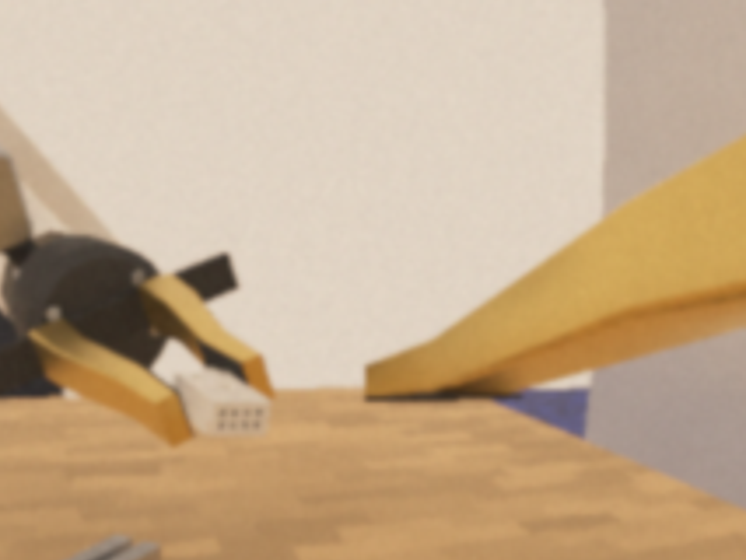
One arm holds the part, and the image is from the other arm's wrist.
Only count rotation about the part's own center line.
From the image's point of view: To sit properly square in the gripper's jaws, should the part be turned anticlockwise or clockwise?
Anticlockwise
